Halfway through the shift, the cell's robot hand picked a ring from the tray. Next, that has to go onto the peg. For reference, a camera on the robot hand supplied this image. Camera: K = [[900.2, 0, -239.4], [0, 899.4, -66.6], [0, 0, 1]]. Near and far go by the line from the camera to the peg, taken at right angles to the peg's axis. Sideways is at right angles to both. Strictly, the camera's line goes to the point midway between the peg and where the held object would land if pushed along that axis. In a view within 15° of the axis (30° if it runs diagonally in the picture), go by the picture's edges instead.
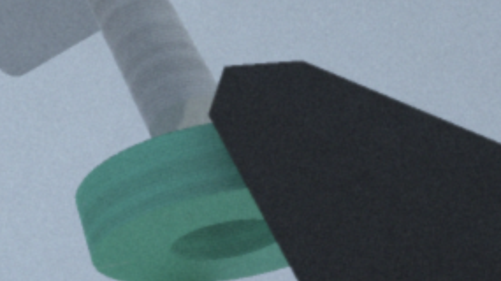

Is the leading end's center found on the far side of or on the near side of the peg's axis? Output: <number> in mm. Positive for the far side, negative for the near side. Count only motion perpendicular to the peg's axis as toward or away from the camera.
-8.8
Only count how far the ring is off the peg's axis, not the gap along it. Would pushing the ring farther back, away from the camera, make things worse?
No
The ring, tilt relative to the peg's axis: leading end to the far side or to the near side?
Near side
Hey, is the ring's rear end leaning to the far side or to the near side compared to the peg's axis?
Far side
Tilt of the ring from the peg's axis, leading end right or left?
Right
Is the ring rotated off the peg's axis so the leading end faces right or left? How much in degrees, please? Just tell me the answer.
Right, 6°
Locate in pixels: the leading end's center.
(203, 177)
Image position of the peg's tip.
(190, 121)
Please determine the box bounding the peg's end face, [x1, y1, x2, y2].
[149, 96, 232, 146]
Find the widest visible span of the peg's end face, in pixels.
86 px
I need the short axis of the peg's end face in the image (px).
45 px
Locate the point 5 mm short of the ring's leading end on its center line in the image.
(219, 220)
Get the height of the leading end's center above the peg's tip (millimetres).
12.5 mm
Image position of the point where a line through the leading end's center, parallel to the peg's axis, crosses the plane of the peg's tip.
(159, 91)
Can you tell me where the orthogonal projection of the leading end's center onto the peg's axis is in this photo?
(234, 206)
